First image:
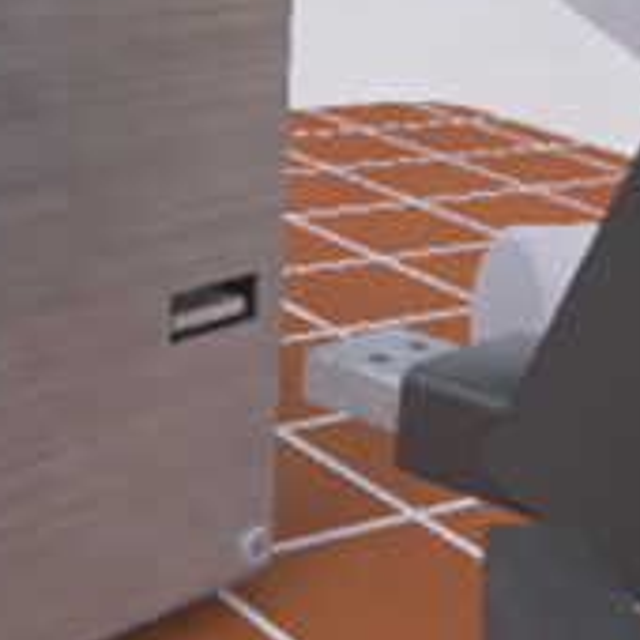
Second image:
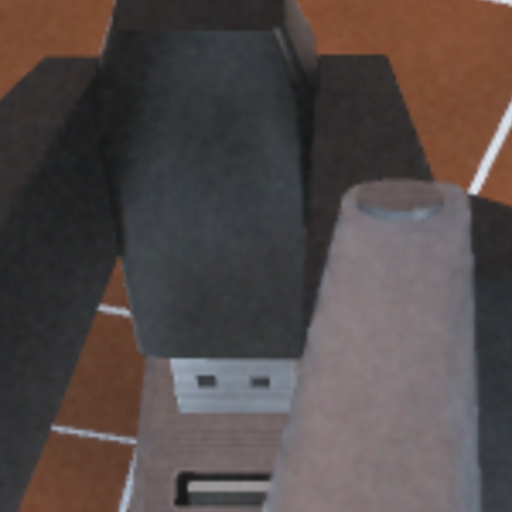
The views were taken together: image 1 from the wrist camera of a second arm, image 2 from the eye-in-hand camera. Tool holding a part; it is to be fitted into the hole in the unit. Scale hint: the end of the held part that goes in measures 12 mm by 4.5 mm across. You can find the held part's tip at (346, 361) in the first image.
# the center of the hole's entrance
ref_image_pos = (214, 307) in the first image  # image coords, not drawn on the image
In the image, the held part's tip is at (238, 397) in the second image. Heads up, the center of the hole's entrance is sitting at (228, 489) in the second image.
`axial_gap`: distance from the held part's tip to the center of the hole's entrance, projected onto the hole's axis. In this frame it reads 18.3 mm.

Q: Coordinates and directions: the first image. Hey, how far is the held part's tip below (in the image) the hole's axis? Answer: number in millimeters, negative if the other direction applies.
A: +0.9
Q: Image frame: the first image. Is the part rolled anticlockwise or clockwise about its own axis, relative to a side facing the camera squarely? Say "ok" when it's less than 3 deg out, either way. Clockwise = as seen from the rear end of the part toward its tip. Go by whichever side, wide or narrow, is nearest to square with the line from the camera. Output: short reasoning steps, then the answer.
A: Across its tip, its midline runs from (344, 385) to (347, 336)
Square to the camera, that would run from (338, 385) to (354, 336)
So it's rolled about 23° anticlockwise
So: anticlockwise
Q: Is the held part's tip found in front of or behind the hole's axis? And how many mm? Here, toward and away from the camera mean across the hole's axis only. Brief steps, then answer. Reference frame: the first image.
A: The first image: tip at (346, 361), hole at (214, 307)
The second image: tip at (238, 397), hole at (228, 489)
Let g be the gap along the axis, d the offset away from the first image's camera, and s the offset downward in the first image
s ≈ 0.9 mm
In the first image it looks 12.4 mm out along the axis: 0.75 g + 0.66 d = 12.4
In the second image it looks 2.3 mm across the axis (right is positive): -0.84 d + 0.54 s = 2.3
Solving: g = 18.4 mm, d = -2.2 mm
So: 2.2 mm in front
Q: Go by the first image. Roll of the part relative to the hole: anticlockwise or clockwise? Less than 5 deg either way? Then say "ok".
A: ok
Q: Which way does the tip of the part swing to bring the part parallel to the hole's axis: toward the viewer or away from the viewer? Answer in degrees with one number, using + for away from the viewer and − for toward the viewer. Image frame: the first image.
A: 0
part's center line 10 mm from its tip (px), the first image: (436, 390)
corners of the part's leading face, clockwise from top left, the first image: (303, 350), (390, 323), (386, 371), (300, 400)
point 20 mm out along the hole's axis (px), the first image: (377, 360)
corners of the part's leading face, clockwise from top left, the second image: (182, 379), (296, 380), (295, 415), (179, 413)
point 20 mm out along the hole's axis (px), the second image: (214, 387)
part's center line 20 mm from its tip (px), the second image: (224, 268)
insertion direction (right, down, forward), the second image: [0.00, 0.72, 0.69]
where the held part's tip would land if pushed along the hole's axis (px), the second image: (248, 489)
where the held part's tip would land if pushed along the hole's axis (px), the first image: (197, 312)
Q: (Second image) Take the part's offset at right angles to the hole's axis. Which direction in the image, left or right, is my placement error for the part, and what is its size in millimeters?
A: Right, 2.3 mm
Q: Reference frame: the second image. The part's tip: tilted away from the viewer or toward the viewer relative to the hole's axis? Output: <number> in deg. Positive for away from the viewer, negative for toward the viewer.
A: 0
